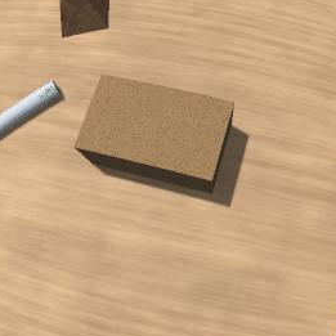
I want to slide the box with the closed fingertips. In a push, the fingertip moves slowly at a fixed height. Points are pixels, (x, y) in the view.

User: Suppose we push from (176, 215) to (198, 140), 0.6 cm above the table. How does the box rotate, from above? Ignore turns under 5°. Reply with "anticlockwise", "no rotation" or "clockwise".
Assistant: anticlockwise
